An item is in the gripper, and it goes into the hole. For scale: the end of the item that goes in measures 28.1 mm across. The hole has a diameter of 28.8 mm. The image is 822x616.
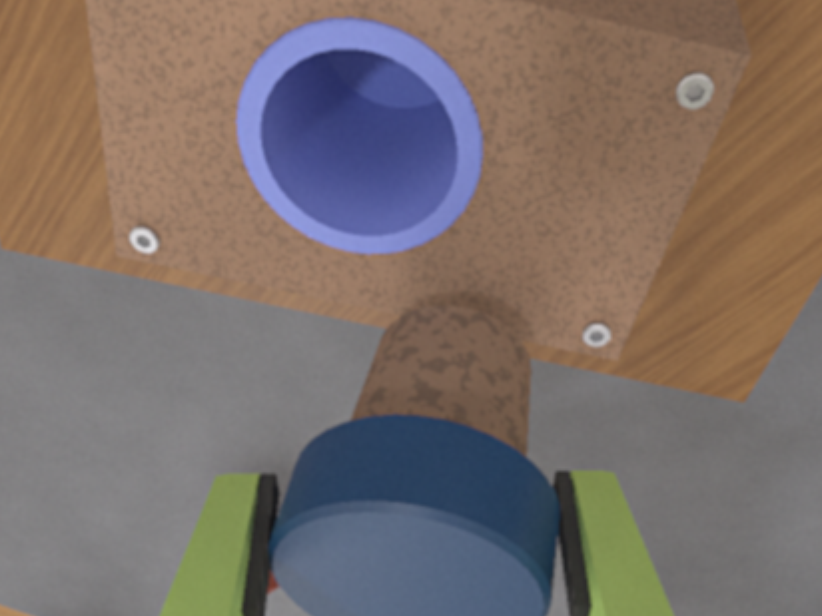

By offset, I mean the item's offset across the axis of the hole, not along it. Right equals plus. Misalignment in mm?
21.2 mm
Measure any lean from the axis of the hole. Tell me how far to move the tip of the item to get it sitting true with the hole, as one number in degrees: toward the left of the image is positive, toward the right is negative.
2.1°
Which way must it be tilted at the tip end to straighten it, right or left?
left
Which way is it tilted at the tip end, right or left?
right
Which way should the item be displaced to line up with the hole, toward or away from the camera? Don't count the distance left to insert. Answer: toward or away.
toward
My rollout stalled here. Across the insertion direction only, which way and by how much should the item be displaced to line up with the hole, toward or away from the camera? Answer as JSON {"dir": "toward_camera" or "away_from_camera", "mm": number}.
{"dir": "toward_camera", "mm": 28.9}
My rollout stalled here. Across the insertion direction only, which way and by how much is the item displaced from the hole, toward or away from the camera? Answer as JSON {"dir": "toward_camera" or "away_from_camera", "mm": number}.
{"dir": "away_from_camera", "mm": 28.9}
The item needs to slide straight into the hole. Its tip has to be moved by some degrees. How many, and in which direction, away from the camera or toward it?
5.2 degrees, away from the camera.
